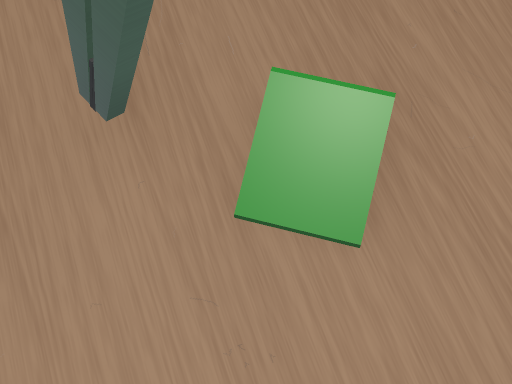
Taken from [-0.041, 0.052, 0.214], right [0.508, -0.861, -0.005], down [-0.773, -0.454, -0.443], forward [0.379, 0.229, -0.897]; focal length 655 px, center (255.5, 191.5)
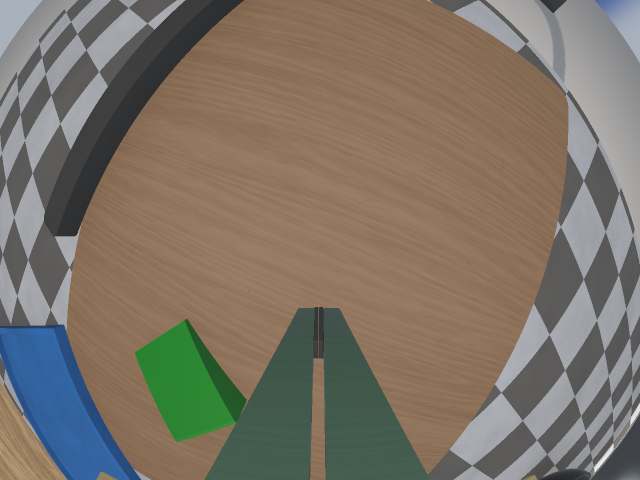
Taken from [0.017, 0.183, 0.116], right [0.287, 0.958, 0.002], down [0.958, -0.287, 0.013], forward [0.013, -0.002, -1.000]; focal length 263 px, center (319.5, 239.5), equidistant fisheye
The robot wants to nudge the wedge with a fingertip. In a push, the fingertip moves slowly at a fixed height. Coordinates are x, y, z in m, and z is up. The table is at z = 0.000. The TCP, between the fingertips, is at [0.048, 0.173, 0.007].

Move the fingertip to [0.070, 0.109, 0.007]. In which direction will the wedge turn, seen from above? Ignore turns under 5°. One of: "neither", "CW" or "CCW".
neither

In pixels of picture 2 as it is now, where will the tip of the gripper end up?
[207, 381]
